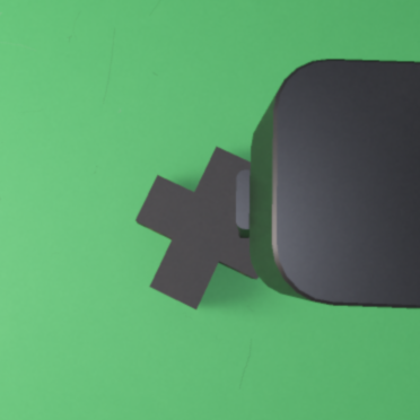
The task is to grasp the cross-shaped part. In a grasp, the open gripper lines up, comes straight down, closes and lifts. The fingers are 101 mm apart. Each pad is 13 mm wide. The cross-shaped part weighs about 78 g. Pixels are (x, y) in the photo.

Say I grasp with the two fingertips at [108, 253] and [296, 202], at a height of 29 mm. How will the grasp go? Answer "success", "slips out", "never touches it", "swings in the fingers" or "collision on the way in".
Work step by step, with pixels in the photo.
Way in: clear.
Between the pads: nothing. They close 4 mm short of it.
Answer: never touches it
